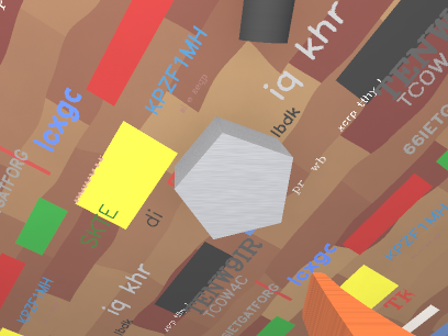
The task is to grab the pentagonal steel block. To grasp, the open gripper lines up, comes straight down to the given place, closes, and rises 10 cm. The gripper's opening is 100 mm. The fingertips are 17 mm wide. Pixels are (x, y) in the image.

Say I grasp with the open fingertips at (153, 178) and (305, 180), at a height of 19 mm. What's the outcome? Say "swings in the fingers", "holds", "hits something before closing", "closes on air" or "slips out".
holds
